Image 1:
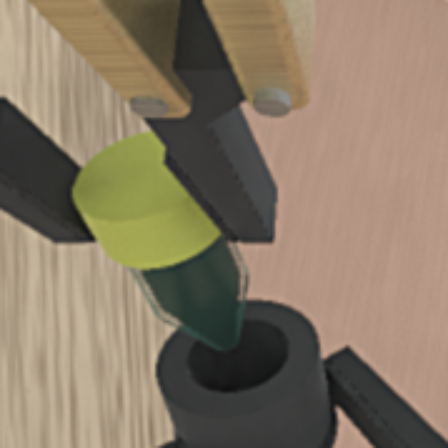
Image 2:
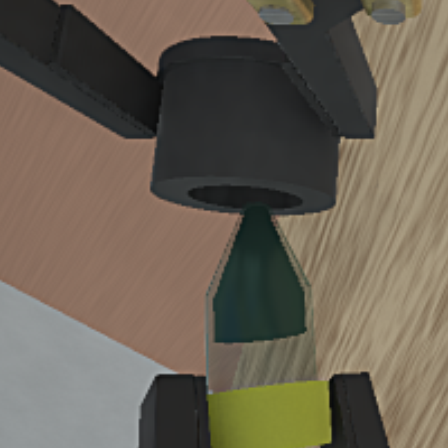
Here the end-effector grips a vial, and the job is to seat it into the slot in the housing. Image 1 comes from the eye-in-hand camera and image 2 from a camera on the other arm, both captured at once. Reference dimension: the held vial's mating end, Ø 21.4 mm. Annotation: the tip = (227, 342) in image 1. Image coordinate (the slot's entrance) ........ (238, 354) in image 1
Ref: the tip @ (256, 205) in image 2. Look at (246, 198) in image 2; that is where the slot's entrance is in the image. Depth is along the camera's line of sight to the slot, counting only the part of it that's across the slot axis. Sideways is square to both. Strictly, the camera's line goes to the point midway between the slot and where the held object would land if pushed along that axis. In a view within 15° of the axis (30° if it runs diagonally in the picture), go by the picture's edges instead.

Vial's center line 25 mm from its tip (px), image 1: (191, 269)
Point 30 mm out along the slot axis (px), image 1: (211, 252)
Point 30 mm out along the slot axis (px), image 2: (232, 342)
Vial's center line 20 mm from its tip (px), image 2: (259, 295)
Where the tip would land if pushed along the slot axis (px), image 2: (256, 203)
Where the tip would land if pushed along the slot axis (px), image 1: (227, 343)
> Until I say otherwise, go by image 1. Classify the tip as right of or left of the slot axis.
Left
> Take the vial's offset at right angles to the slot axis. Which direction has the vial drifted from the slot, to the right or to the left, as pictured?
It has drifted to the left.
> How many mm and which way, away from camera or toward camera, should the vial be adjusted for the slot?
4.3 mm toward the camera.
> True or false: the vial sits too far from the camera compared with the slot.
True
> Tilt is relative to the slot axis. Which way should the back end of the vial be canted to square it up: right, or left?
It should be canted right.
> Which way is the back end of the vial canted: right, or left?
It's canted left.
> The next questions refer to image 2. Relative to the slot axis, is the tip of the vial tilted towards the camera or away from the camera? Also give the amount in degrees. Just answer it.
5 deg away
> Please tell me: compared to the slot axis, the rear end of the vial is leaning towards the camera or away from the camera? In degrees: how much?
5 deg towards
